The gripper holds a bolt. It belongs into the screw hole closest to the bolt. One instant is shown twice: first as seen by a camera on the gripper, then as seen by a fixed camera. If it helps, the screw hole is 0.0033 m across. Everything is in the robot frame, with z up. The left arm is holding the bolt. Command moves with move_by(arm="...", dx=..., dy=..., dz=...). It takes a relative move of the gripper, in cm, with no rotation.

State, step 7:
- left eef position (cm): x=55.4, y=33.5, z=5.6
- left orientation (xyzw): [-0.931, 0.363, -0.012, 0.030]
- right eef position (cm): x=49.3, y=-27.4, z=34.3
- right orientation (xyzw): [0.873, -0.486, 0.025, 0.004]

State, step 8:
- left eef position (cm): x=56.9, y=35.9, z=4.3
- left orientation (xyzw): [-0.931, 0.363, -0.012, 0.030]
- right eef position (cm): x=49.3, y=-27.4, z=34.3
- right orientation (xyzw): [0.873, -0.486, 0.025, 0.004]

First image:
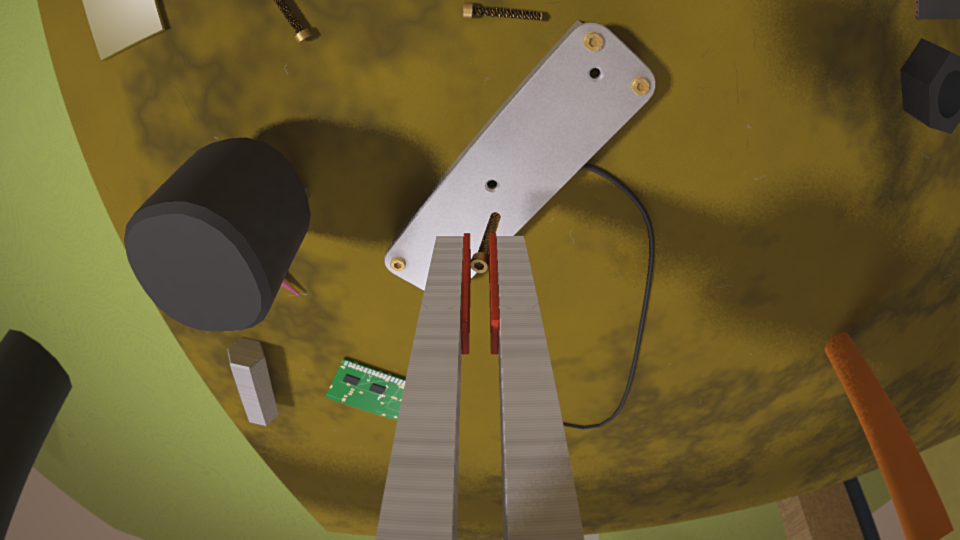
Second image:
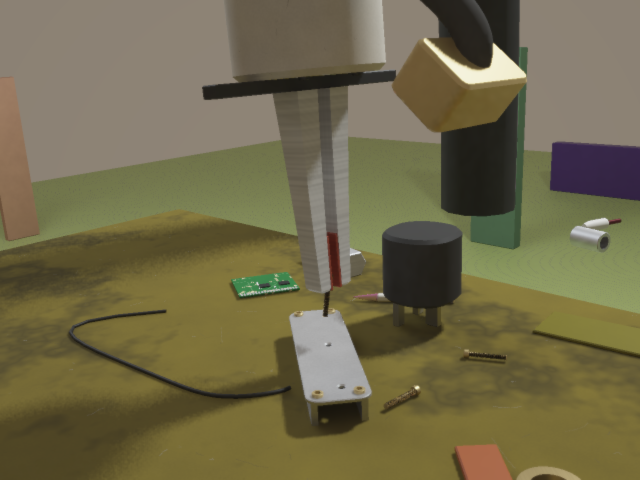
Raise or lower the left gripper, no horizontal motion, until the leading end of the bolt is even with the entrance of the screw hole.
move_by(arm="left", dx=0.0, dy=0.0, dz=-1.5)
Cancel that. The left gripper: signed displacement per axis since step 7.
x=1.5, y=2.4, z=-1.3
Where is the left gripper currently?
x=56.9, y=35.9, z=4.3
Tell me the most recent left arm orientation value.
[-0.931, 0.363, -0.012, 0.030]
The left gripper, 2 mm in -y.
move_by(arm="left", dx=0.0, dy=-0.2, dz=0.0)
